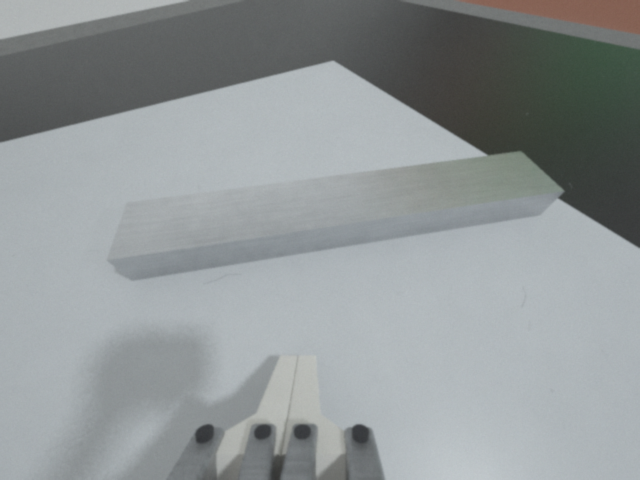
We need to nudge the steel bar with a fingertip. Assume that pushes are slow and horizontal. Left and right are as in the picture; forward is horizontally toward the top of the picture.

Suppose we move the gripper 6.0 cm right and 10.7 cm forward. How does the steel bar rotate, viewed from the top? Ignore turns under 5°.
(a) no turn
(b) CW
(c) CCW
c

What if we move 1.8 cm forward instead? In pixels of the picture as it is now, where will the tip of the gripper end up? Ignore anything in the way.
(299, 329)

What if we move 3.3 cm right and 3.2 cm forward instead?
(366, 300)

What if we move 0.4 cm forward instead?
(298, 360)
